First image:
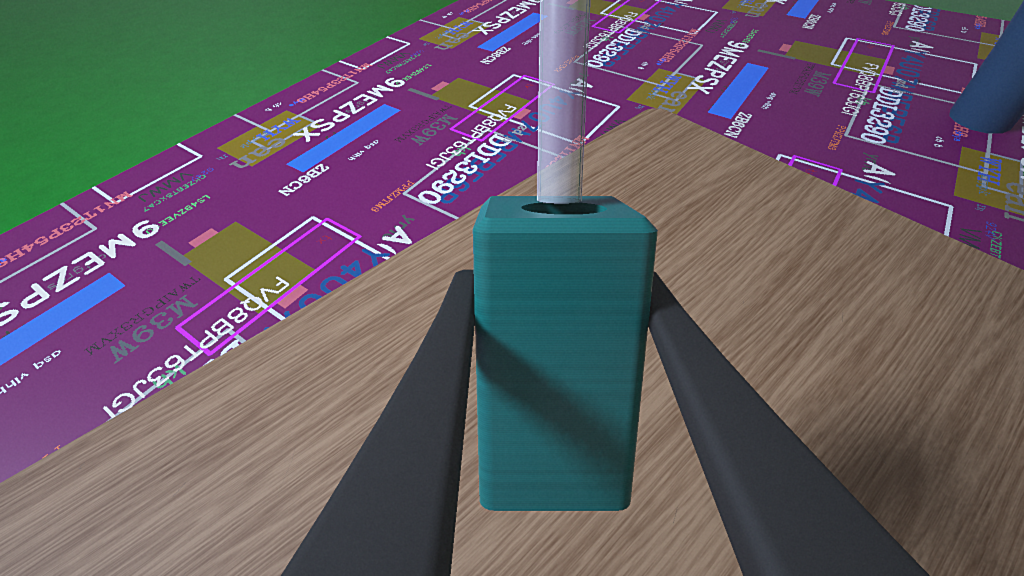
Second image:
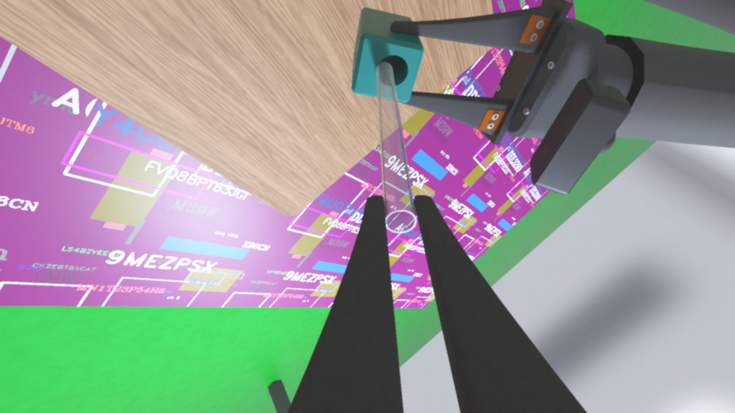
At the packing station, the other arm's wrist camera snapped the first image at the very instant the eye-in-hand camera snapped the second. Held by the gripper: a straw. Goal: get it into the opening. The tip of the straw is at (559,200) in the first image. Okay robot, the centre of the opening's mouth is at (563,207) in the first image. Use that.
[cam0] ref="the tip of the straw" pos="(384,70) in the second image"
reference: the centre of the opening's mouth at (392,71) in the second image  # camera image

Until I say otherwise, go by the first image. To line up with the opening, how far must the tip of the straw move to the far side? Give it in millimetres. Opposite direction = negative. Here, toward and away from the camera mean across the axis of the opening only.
-5.1

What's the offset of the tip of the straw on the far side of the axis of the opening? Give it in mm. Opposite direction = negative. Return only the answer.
5.1

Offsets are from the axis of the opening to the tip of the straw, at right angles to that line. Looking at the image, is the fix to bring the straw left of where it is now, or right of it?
The fix is to bring it right.

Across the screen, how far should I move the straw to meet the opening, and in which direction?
1.0 mm to the right

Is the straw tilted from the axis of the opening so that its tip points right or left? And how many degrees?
0 deg
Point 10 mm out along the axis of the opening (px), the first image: (565,160)
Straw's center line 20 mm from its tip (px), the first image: (562,107)
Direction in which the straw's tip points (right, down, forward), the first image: [0.00, 0.95, 0.31]
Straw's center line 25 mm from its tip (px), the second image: (386,87)
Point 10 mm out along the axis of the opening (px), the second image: (393,77)
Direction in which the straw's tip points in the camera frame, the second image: [0.00, -0.67, 0.75]
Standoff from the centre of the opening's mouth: 0.9 mm
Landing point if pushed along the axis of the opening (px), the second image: (384,70)
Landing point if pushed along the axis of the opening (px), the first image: (559,204)

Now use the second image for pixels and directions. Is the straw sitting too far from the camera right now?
No
